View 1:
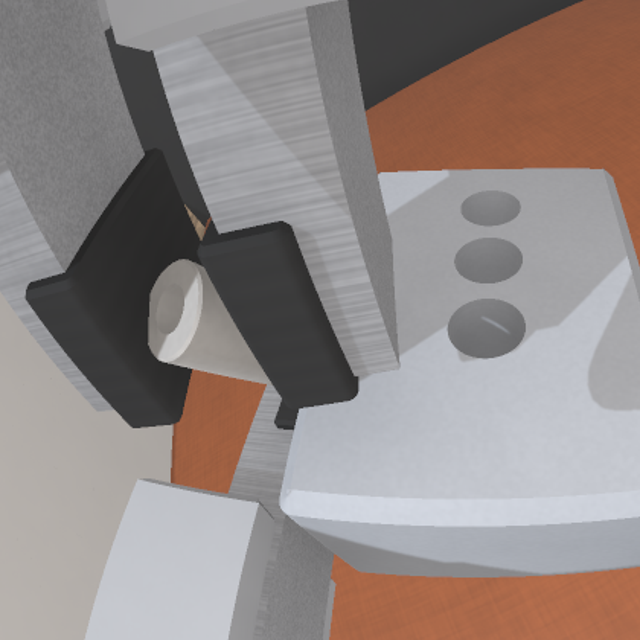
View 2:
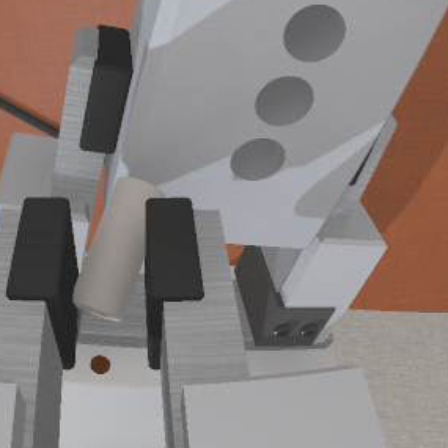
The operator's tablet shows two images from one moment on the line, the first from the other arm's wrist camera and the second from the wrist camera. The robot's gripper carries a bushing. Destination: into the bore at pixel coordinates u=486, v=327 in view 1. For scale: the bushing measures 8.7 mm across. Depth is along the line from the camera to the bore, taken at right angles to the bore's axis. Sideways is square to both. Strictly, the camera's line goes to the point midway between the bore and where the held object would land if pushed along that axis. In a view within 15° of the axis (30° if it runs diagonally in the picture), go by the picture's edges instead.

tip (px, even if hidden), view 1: [319, 355]
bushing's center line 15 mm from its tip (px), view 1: [224, 327]
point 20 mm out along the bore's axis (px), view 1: [476, 192]
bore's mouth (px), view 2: [257, 160]
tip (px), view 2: [140, 189]
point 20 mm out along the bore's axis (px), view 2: [286, 251]
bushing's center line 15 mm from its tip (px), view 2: [109, 273]
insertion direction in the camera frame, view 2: [-0.11, -0.61, 0.78]
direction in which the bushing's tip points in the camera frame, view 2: [0.29, -0.83, 0.48]
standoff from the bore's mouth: 0.003 m
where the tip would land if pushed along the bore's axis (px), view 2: [140, 176]
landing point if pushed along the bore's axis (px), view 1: [328, 372]

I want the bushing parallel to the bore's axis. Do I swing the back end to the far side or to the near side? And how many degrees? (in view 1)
far side, 21°

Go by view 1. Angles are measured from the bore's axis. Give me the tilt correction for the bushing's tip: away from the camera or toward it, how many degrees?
Toward the camera, 21°

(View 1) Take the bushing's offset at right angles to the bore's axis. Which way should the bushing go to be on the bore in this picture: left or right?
right

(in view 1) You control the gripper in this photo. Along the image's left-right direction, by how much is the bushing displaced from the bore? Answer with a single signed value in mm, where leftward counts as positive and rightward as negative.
+20 mm

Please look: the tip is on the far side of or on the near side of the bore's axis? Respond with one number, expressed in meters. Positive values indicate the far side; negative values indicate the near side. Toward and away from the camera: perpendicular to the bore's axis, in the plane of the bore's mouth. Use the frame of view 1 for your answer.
0.000

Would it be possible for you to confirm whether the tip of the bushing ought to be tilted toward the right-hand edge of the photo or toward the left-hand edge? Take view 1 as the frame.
It ought to be tilted toward the left-hand edge.

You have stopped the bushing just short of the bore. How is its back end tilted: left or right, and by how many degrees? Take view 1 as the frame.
Left, 24°
